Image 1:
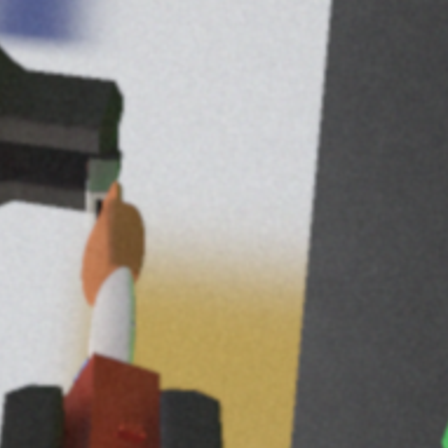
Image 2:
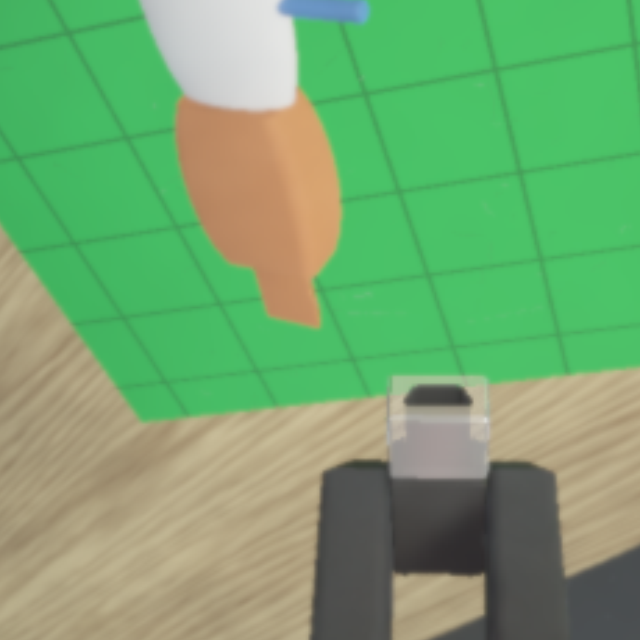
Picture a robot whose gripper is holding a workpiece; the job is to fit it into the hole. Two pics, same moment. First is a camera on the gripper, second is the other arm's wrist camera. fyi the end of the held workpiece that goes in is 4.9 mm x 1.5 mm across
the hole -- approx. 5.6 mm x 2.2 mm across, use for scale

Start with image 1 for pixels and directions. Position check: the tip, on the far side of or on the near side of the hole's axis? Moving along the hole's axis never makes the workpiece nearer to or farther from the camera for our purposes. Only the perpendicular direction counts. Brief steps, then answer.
Image 1: tip at (113, 192), hole at (102, 210)
Image 2: tip at (297, 316), hole at (437, 395)
Let g be the gap along the axis, d the offset away from image 1's camera, and s the offset to the right in image 1
s ≈ 1.7 mm
In image 1 it looks -2.7 mm out along the axis: 0.71 g + 0.71 d - 0.01 s = -2.7
In image 2 it looks -11.3 mm across the axis (right is positive): 1.0 d + 0.01 s = -11.3
Solving: g = 7.5 mm, d = -11.3 mm
Final answer: Near side
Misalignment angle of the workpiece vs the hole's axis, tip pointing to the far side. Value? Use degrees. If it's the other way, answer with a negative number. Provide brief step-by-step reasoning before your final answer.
If it were straight, the workpiece would be seen about 44° from end-on
It's seen about 38° from end-on
Its back end leans 44 - 38 = 6° to the near side, so its tip points to the far side
Final answer: +6
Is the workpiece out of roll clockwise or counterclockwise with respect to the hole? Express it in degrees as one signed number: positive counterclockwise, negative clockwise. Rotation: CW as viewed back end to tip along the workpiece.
-23
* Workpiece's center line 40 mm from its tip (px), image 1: (111, 408)
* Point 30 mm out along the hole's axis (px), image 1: (96, 362)
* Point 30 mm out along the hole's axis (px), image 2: (436, 83)
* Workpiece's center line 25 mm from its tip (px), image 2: (222, 39)
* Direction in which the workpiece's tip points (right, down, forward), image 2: [0.14, 0.77, 0.63]
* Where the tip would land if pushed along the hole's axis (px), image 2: (305, 378)
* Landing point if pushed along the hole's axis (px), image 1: (114, 159)
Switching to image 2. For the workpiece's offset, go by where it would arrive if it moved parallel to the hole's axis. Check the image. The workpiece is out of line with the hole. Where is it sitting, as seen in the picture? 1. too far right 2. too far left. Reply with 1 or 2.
2
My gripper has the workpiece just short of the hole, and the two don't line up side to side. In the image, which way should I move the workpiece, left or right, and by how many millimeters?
Right, 11.1 mm
